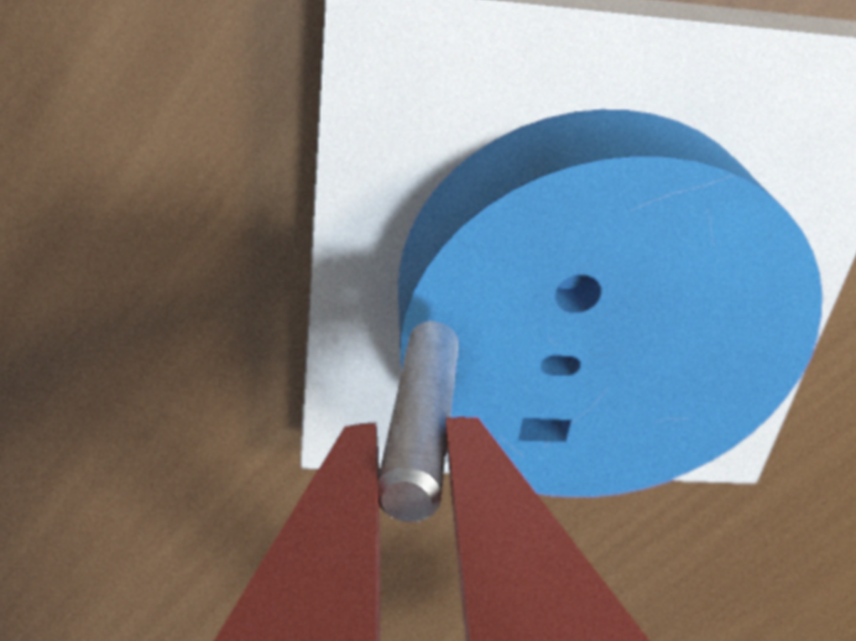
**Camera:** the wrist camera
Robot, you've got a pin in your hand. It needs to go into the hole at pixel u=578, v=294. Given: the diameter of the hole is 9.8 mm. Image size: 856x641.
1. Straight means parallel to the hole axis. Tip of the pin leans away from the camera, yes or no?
Yes

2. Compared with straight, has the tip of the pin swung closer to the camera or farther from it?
farther

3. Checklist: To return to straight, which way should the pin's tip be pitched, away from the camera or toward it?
The tip should be pitched 9° toward the camera.

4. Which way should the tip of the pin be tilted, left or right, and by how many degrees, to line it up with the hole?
Left, 7 degrees

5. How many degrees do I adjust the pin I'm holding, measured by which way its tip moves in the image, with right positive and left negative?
-7°

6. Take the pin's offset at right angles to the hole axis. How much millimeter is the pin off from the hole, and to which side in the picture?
30 mm to the left

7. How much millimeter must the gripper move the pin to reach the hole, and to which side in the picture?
30 mm to the right

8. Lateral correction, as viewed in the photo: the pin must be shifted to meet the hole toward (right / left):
Right
